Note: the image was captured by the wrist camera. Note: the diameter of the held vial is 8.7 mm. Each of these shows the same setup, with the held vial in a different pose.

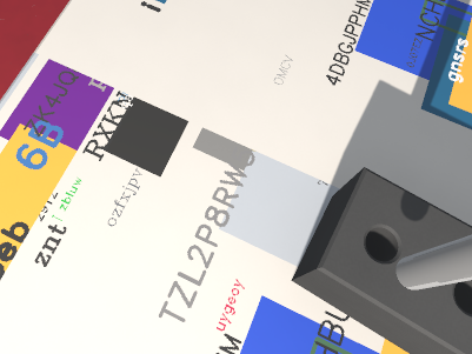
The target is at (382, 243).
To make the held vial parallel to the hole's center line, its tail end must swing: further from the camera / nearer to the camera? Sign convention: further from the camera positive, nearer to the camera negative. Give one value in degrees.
-0.5
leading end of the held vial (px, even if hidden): (410, 273)
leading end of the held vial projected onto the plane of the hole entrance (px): (388, 279)
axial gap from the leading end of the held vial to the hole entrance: 0.0176 m

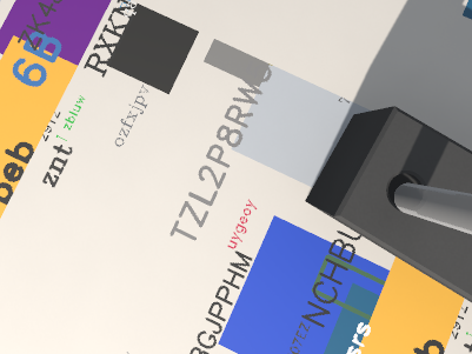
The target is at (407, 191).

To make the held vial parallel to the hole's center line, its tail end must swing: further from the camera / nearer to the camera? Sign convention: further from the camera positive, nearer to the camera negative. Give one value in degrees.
-0.4
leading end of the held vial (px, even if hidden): (407, 198)
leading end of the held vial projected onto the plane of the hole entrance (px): (405, 197)
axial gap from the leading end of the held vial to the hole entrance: 0.0020 m

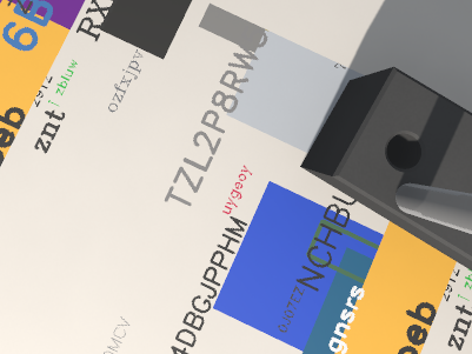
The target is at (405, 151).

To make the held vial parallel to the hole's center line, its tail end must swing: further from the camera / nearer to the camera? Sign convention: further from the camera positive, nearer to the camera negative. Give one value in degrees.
+2.0
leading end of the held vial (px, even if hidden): (409, 198)
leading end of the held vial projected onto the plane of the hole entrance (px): (408, 197)
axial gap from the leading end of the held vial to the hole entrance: 0.0003 m

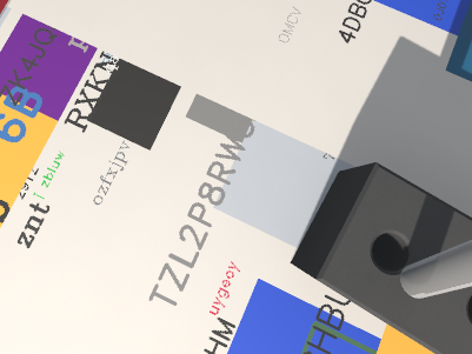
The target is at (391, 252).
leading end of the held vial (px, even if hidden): (414, 281)
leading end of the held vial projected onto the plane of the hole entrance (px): (412, 281)
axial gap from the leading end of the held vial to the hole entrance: 0.0014 m

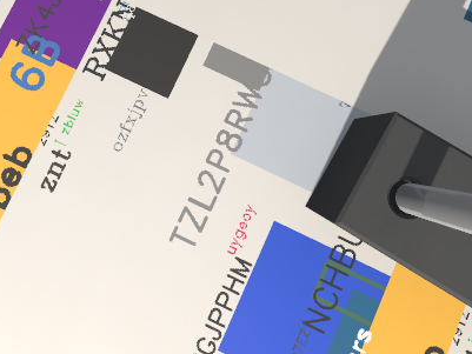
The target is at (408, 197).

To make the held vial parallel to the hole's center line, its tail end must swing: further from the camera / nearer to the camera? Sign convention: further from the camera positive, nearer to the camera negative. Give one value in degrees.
0.0
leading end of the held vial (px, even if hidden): (409, 198)
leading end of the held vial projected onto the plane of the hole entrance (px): (408, 197)
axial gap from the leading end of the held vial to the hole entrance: 0.0007 m

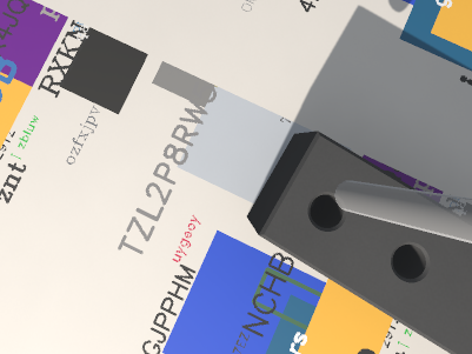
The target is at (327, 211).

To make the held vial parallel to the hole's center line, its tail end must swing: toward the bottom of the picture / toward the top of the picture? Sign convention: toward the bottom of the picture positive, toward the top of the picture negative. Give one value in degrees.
-0.8
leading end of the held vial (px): (347, 195)
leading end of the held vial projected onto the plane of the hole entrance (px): (333, 190)

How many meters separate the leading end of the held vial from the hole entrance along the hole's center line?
Can't tell exactly when looking along the axis: about 0.0010 to 0.0200 m. A side view would help.

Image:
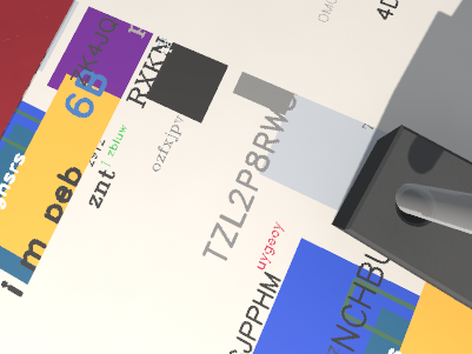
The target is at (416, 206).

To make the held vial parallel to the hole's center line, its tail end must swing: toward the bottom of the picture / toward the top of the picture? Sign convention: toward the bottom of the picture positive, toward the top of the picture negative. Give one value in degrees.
-6.0
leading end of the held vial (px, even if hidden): (409, 198)
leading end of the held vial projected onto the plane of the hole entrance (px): (401, 198)

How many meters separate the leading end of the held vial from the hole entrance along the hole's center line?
Can't tell exactly when looking along the axis: about 0.0000 to 0.0140 m. A side view would help.

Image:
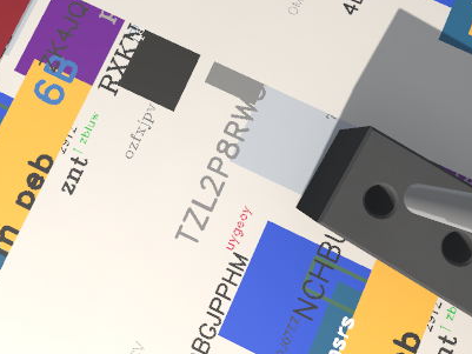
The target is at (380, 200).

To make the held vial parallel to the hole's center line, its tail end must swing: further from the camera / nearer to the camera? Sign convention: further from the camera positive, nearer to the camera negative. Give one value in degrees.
+1.1
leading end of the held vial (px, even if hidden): (417, 198)
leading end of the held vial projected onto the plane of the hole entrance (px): (387, 191)
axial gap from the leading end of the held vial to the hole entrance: 0.0256 m
